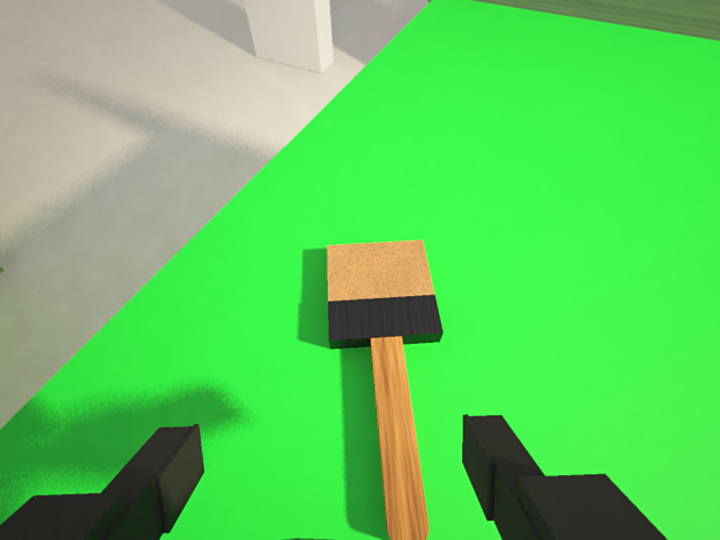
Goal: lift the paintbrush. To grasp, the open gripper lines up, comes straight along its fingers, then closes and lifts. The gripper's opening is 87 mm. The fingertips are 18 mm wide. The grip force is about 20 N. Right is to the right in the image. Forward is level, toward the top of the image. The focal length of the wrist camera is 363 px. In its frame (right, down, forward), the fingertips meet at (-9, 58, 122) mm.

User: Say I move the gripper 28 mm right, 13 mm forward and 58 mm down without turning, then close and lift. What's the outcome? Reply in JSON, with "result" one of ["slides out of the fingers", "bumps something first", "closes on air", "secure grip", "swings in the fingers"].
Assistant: {"result": "secure grip"}
